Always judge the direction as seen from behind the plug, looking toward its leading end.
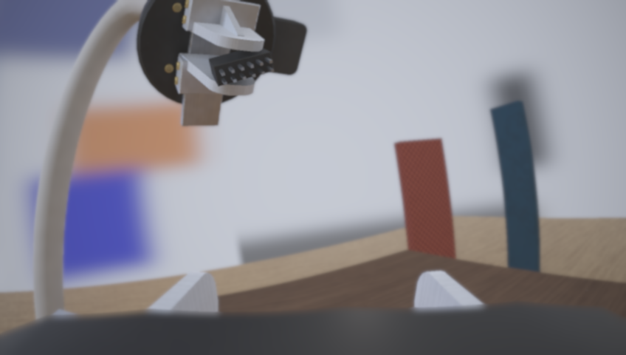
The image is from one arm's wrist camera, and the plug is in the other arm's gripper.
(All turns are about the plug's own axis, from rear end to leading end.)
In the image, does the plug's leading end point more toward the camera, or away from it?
toward
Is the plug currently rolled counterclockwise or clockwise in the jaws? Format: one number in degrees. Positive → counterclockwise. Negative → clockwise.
-21
